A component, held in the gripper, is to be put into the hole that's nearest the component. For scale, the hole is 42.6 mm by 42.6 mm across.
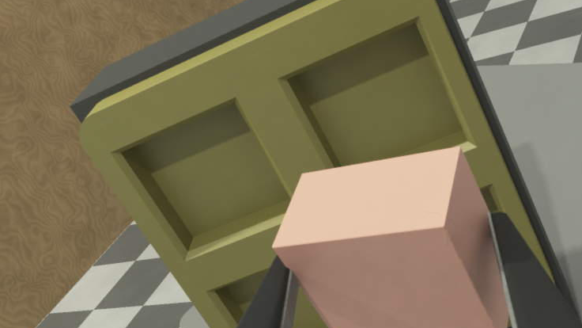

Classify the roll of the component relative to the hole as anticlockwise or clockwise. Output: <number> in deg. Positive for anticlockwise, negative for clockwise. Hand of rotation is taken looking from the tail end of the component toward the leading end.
-3
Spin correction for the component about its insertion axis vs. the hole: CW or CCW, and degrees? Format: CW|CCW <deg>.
CCW 3
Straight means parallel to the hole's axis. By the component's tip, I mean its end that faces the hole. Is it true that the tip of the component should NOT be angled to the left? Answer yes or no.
no
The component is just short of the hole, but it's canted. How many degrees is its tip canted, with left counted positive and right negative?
-13°
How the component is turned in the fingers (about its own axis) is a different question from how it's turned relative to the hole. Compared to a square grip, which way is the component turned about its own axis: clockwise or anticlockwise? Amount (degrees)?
Anticlockwise, 12 deg
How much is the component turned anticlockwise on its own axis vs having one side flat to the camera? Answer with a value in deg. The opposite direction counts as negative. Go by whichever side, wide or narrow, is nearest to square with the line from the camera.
31
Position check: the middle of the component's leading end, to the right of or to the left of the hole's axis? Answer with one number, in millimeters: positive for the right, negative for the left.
7
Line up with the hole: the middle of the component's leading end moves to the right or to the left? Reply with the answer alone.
Left
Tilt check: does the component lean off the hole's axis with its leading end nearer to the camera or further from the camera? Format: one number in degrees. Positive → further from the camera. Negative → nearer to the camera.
-15
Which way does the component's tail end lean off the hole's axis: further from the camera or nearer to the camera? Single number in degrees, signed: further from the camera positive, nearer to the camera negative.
15
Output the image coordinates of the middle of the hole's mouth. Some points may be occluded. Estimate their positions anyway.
x=378, y=113
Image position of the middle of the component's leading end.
x=409, y=220
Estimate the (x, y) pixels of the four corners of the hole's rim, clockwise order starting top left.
x=285, y=81, x=415, y=24, x=468, y=144, x=345, y=192
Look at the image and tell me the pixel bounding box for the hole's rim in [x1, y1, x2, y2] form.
[285, 24, 468, 192]
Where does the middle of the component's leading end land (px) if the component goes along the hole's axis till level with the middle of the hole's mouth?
x=401, y=113
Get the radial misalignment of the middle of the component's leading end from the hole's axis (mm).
7 mm
